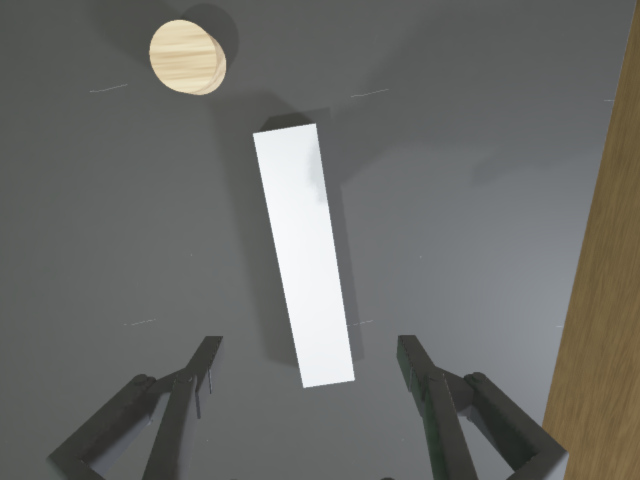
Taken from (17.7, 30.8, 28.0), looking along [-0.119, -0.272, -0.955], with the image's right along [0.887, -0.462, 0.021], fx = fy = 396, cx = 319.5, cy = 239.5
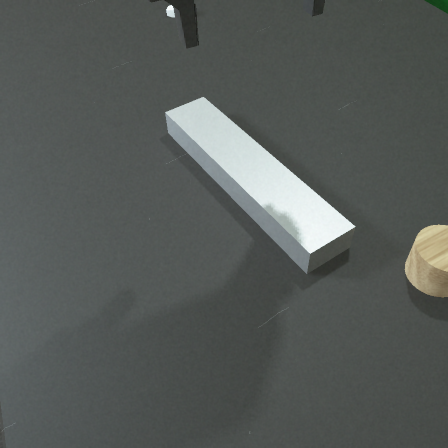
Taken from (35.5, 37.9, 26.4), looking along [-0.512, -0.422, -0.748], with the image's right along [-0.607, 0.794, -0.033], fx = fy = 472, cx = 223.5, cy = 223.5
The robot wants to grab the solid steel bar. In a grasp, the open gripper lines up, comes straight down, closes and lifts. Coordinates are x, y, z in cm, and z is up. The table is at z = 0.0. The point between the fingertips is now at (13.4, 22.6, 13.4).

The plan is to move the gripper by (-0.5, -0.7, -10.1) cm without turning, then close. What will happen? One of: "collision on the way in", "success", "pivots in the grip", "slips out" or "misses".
misses

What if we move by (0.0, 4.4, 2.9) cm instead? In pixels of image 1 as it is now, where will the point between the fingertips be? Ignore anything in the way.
(247, 292)

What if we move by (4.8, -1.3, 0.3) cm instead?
(430, 325)

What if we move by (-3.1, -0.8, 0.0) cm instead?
(258, 390)

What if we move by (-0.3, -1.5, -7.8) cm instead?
(317, 298)
